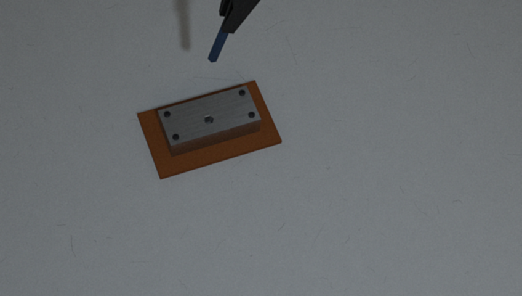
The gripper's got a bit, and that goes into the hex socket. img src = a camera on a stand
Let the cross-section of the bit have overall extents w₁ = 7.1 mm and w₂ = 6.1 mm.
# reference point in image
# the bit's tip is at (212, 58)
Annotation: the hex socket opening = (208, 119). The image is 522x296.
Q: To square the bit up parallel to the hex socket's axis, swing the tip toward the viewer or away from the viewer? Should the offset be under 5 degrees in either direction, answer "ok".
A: toward
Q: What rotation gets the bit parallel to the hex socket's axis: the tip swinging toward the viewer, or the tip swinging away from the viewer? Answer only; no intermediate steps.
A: toward
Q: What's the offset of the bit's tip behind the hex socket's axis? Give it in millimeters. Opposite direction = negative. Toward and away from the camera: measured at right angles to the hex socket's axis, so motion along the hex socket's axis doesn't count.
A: 4.8
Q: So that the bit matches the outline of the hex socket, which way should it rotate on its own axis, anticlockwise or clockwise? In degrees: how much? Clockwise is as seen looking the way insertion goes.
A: Can't tell exactly from this view: somewhere between 12 degrees clockwise and 17 degrees anticlockwise. A closer look or another angle would help.
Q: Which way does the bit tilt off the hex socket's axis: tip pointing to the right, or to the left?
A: left
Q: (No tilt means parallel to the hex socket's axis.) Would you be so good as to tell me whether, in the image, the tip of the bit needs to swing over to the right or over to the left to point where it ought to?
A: It needs to swing 10° over to the right.
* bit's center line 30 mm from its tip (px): (220, 38)
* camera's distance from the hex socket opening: 63.9 cm
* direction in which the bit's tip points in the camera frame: [-0.23, 0.32, 0.92]
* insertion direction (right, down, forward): [-0.06, 0.49, 0.87]
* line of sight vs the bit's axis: 27 degrees
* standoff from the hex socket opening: 70.5 mm
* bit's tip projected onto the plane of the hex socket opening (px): (211, 114)
